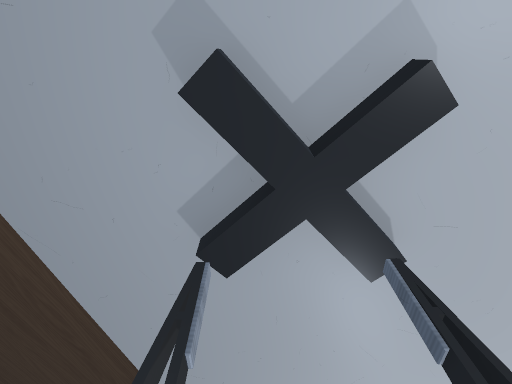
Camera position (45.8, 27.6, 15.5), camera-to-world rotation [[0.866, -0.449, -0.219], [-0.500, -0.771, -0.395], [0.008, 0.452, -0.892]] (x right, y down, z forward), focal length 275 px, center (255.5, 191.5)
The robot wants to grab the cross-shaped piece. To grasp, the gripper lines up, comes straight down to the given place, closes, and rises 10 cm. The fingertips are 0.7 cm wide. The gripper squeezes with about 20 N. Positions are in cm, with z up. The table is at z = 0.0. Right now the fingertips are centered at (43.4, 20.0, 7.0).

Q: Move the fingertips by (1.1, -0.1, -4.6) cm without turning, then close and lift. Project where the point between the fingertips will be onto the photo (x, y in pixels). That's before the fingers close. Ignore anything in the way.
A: (303, 200)

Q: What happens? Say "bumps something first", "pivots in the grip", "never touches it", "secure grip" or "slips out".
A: never touches it
